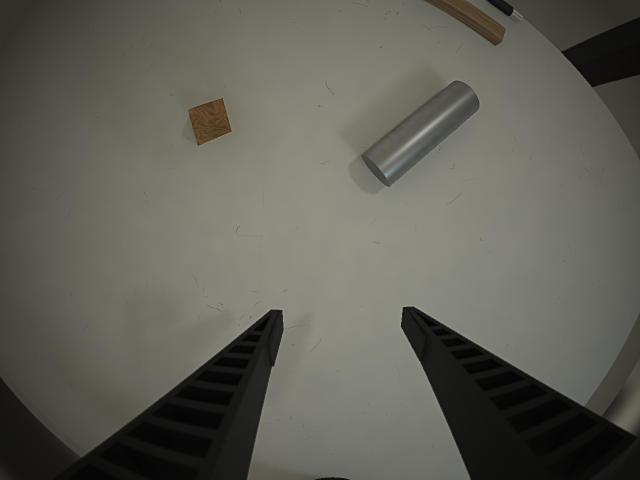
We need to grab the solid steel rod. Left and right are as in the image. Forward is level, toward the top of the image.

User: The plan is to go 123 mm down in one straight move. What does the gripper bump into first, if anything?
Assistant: The table
